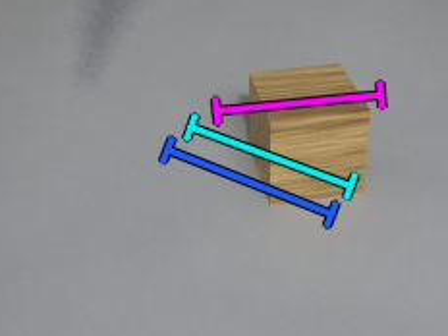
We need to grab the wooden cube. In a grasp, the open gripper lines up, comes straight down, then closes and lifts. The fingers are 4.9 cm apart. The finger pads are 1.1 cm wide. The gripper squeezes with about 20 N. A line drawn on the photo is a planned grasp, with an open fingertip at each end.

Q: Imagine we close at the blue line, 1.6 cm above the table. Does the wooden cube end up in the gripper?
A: No.
